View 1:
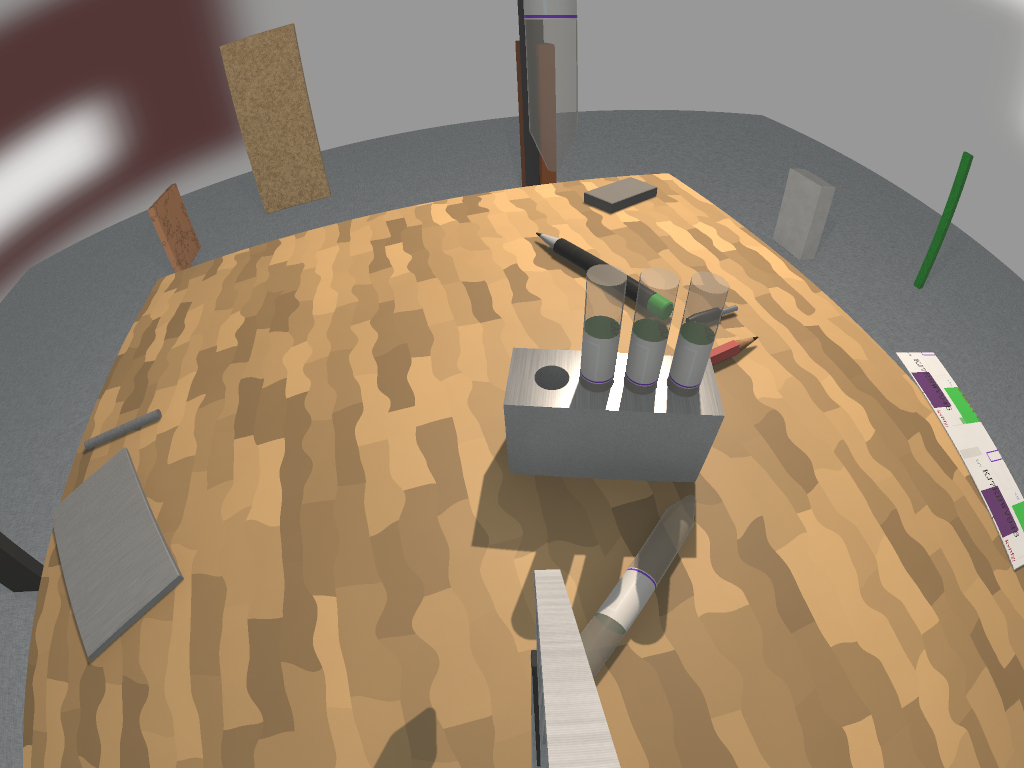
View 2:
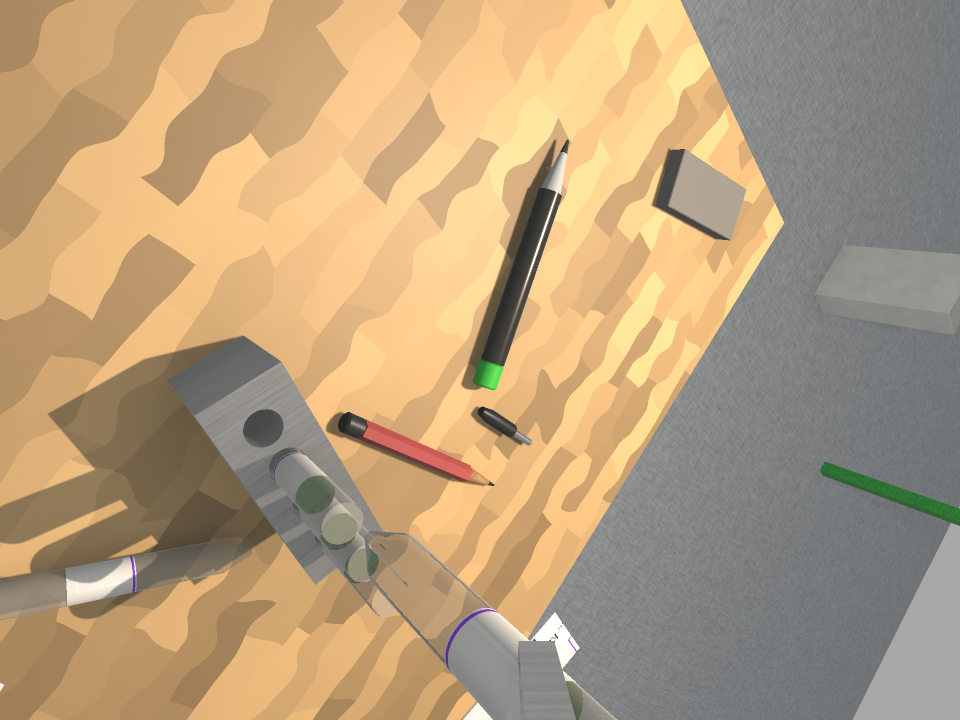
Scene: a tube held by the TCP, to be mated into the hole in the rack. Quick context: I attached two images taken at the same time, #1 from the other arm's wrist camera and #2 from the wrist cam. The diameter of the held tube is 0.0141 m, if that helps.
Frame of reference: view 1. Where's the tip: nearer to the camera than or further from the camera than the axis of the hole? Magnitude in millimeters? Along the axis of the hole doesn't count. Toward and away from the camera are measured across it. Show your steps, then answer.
View 1: tip at [553, 169], hole at [551, 377]
View 2: tip at [370, 537], hole at [263, 428]
Let g be the gap along the axis, d the offset away from view 1's camera, and s the offset to the right in view 1
s ≈ 0.2 mm
In view 1 it looks 63.2 mm out along the axis: 0.71 g + 0.7 d = 63.2
In view 2 it looks -0.1 mm across the axis (right is positive): 0.99 d - 0.13 s = -0.1
Solving: g = 89.1 mm, d = -0.1 mm
Answer: nearer, 0.1 mm

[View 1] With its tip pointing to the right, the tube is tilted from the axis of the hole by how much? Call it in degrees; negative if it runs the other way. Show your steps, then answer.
Tip at [553, 169]
50 mm back along its center line: [550, 7]
If it were straight, that would be at [550, 7]
The difference has a component of 0.3 px to the left
At about 3.77 px/mm, that's 0.3 / 3.77 = 0.1 mm
Its back end leans asin(0.1 / 50) = 0° that way
Answer: 0
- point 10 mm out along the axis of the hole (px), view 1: [552, 359]
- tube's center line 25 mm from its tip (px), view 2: [420, 586]
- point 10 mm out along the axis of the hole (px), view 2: [272, 437]
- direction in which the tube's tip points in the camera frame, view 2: [-0.58, -0.22, 0.79]
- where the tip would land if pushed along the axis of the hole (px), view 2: [263, 429]
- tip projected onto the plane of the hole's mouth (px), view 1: [552, 377]
